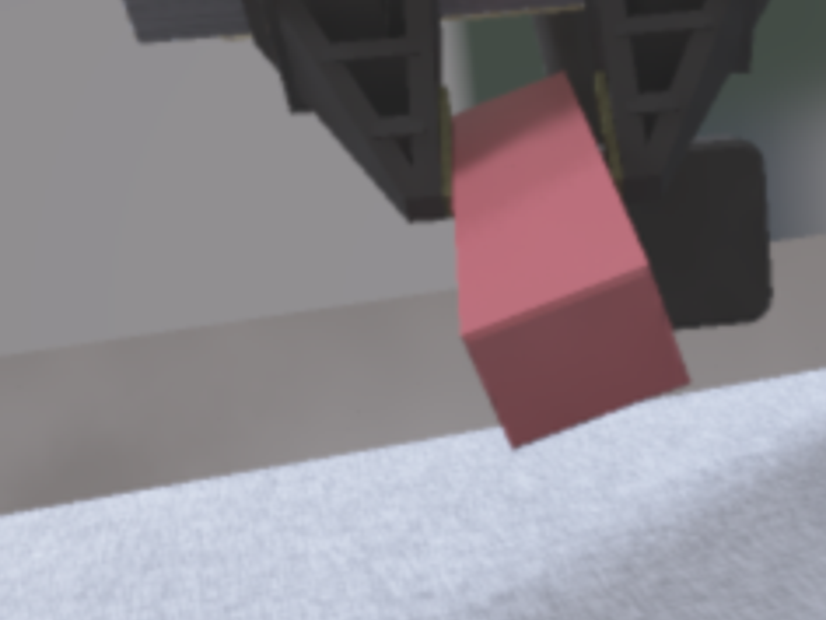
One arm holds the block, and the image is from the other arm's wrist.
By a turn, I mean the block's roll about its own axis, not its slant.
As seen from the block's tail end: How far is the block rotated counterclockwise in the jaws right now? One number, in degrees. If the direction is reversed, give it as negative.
-15.9
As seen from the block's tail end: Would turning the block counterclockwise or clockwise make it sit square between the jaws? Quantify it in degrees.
15.9 degrees counterclockwise
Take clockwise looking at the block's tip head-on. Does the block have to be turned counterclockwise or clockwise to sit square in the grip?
Clockwise
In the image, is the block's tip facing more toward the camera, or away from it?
Toward
